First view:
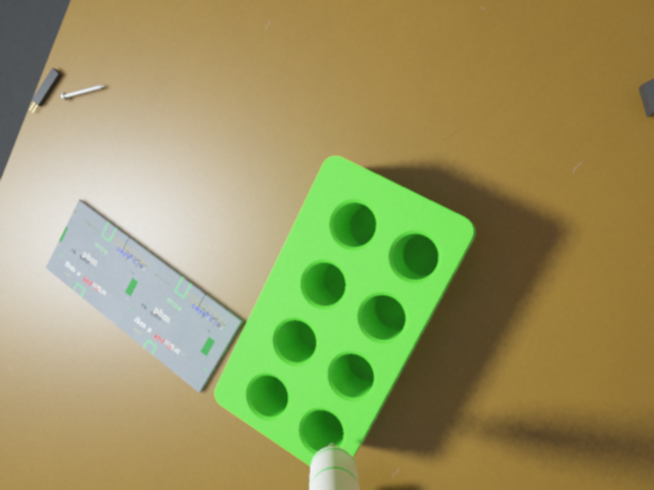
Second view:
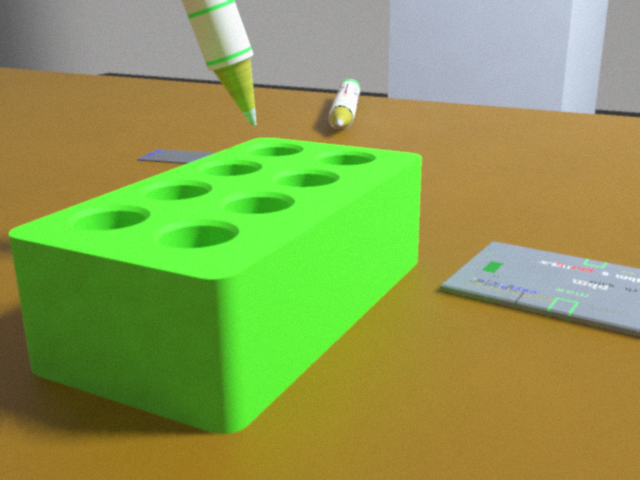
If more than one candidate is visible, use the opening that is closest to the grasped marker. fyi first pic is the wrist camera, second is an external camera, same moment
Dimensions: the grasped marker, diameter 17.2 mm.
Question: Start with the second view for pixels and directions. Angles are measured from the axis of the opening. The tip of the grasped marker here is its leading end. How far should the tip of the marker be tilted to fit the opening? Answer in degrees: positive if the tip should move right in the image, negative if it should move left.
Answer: -18°

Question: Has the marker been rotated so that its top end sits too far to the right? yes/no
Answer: no

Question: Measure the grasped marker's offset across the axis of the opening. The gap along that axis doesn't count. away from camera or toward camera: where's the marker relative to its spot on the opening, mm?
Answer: away from camera, 2.0 mm

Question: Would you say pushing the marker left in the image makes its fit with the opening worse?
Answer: Yes

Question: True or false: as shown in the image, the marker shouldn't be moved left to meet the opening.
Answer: True
